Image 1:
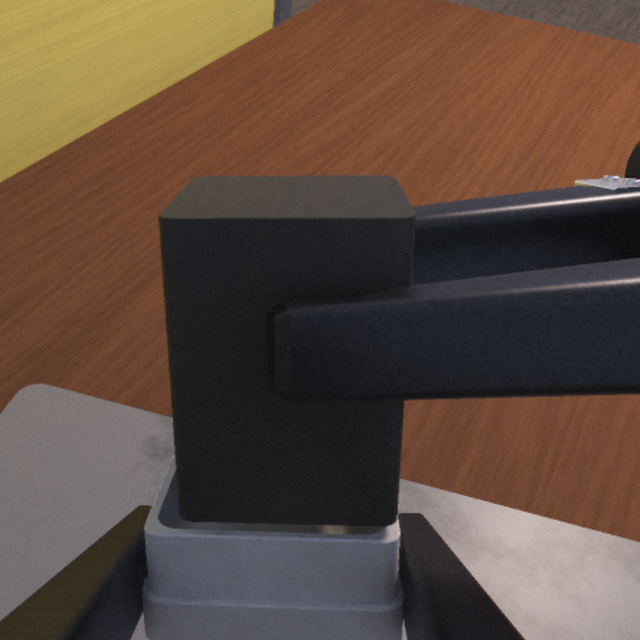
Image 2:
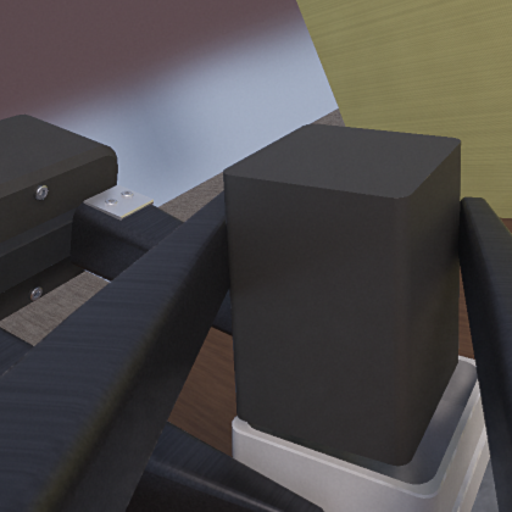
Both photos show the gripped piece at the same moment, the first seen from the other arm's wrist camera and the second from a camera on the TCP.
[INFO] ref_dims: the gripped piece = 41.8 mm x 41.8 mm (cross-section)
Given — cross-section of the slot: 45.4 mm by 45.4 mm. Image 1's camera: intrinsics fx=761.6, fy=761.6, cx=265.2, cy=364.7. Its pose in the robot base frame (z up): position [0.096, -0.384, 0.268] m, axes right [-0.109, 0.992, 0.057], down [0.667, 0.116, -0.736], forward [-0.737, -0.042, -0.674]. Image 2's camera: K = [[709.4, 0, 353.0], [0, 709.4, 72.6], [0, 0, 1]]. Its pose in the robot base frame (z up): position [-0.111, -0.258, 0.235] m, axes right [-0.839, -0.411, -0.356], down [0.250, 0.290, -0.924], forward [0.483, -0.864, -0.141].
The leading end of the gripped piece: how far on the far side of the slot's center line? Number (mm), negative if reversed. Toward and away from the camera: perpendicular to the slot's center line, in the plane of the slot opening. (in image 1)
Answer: -3.0

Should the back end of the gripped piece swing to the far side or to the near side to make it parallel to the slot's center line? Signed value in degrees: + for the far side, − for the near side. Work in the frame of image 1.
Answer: 2

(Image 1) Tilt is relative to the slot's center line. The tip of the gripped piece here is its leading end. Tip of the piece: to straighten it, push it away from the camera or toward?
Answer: Toward

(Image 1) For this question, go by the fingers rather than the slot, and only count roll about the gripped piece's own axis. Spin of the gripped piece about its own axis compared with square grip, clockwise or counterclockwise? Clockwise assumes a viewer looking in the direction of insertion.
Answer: clockwise

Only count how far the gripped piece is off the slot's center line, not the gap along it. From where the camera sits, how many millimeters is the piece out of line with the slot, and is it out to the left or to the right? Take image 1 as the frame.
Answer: 2.8 mm, to the right

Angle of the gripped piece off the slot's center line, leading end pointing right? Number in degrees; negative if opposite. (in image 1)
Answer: 0
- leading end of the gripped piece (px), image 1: (290, 467)
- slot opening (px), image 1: (277, 474)
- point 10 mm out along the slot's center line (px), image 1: (277, 432)
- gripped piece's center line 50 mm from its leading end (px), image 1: (289, 235)
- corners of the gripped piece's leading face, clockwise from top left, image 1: (206, 420), (382, 423), (398, 527), (176, 521)
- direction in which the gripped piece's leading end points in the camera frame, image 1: [0.02, 0.92, 0.39]
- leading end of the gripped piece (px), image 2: (353, 385)
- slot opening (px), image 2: (368, 393)
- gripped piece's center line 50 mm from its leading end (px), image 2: (349, 187)
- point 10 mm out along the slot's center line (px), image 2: (369, 356)
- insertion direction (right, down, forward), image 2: [-0.02, 0.98, 0.21]
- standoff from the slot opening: 3.3 mm
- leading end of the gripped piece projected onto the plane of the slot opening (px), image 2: (353, 397)
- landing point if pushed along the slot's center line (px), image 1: (290, 480)
